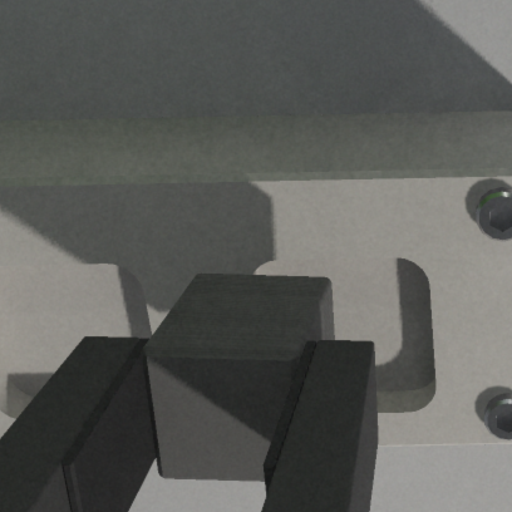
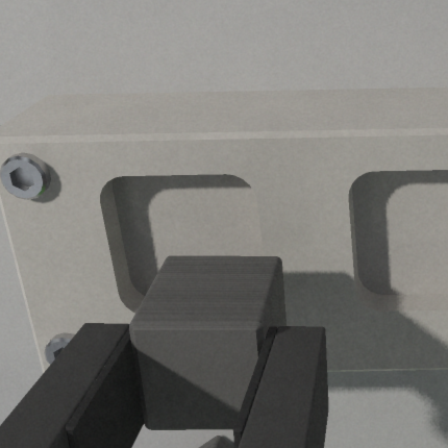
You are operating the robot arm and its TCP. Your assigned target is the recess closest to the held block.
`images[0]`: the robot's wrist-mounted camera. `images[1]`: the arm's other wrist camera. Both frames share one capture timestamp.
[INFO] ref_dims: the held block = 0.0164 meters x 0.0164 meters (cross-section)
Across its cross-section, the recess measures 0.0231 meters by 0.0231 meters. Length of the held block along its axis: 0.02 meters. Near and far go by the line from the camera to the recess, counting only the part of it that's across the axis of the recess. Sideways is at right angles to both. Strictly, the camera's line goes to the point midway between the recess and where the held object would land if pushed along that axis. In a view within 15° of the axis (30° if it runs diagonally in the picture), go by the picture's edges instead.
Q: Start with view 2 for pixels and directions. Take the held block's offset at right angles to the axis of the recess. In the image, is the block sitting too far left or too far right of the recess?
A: Right

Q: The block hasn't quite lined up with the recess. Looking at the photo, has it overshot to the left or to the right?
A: It has overshot to the right.

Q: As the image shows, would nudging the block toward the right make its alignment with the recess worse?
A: Yes

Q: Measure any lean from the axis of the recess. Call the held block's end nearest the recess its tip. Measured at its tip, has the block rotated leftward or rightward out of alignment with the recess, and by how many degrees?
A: Leftward, 2°

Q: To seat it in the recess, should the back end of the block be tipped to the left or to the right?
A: left

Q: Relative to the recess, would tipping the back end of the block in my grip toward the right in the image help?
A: No

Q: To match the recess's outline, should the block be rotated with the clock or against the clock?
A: against

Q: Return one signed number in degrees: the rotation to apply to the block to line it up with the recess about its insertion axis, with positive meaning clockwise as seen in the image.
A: -2
